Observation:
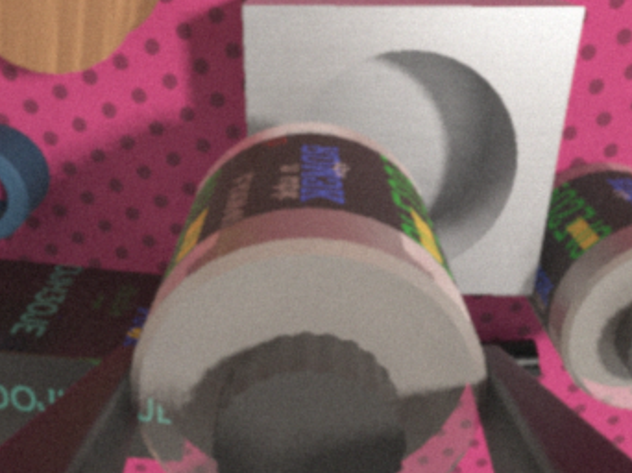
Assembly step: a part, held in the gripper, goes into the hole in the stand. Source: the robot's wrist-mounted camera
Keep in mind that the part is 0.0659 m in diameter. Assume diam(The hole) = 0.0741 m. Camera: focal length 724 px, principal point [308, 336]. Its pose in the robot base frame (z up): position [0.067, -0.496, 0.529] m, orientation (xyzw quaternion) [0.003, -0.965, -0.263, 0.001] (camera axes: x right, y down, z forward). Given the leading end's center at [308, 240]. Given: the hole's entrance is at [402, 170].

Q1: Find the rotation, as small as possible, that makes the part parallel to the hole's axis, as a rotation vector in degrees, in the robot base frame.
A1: [0, 0, 0]
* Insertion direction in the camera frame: [0.00, -0.51, 0.86]
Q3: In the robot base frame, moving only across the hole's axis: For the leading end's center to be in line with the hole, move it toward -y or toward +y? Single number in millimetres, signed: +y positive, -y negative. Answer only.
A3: -6
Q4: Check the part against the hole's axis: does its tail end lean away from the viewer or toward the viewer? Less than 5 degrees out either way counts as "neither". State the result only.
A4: neither
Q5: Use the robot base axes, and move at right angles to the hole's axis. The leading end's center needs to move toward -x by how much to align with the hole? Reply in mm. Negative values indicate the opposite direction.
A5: +30
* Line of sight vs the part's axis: 23 degrees
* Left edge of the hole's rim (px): [290, 192]
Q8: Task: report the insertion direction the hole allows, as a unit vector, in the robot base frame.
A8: [0.00, 0.00, -1.00]
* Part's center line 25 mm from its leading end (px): [308, 280]
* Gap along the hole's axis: 43 mm
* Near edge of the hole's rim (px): [386, 52]
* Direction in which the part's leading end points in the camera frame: [0.00, -0.51, 0.86]
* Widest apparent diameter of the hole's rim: 234 px
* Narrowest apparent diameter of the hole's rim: 218 px
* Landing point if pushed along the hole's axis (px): [308, 188]
